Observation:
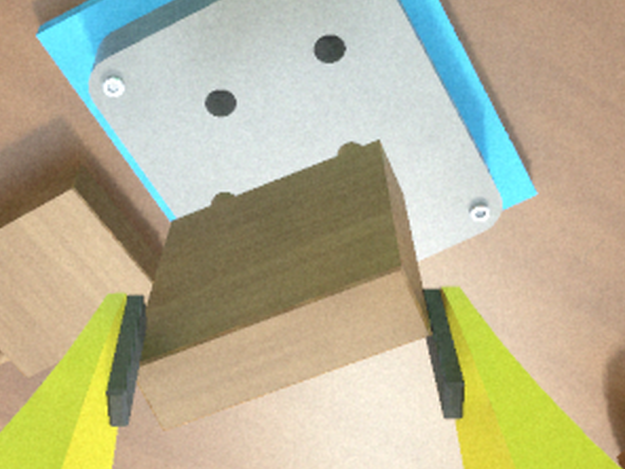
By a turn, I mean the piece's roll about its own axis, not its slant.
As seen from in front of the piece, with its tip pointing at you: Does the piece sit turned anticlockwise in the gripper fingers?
no
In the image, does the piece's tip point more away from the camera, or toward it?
away
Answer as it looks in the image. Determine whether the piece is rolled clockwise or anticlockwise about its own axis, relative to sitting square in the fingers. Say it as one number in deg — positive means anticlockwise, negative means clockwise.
23
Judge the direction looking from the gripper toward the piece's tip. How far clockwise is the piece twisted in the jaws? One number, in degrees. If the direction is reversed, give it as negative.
-23
